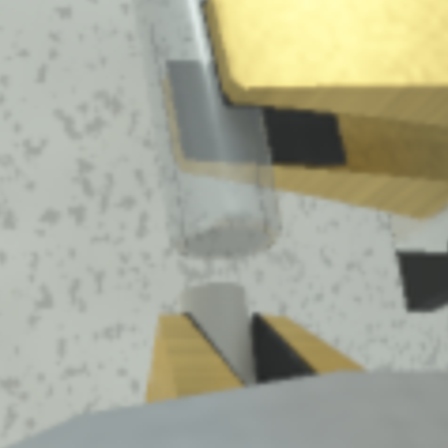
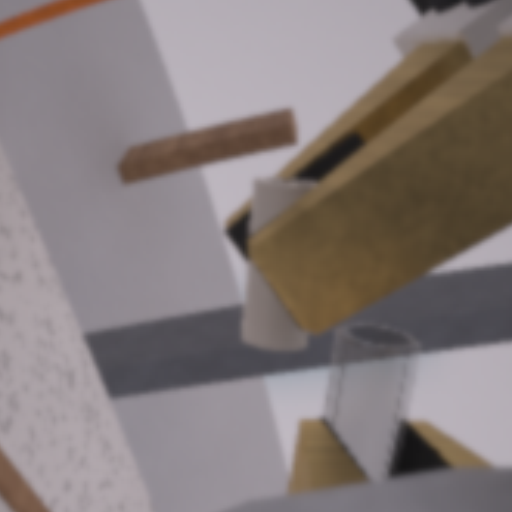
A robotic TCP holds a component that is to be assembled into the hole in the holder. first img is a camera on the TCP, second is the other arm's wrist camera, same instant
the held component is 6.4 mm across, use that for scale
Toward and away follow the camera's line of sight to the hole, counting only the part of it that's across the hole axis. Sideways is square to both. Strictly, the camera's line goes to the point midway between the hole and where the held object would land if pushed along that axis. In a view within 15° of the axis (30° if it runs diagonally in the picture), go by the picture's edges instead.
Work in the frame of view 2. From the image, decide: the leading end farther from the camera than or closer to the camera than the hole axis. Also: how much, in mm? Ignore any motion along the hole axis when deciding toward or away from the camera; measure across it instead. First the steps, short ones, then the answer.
View 2: leading end at [274, 340], hole at [379, 335]
View 1: leading end at [212, 292], hole at [226, 242]
Let g be the gap along the axis, d the offset away from view 2's camera, and s the offset to the right in view 2
s ≈ -10.5 mm
In view 2 it looks -2.2 mm out along the axis: 0.96 g + 0.26 d + 0.02 s = -2.2
In view 1 it looks -2.0 mm across the axis (right is positive): -0.69 d + 0.73 s = -2.0
Solving: g = 0.2 mm, d = -8.2 mm
Answer: Closer, 8.2 mm
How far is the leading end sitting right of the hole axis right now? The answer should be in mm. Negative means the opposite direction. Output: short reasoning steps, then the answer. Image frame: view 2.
Leading end at [274, 340], hole at [379, 335]
Gap along the axis ≈ 0.2 mm
Pushed straight in, it lands at [273, 341]
Its miss has a component of 103.5 px left
Scale that way ≈ 9.9 px/mm
Offset = 103.5 / 9.9 = 10.5 mm
Answer: -10.5
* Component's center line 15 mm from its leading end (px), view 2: [288, 183]
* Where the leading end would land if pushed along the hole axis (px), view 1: [211, 291]
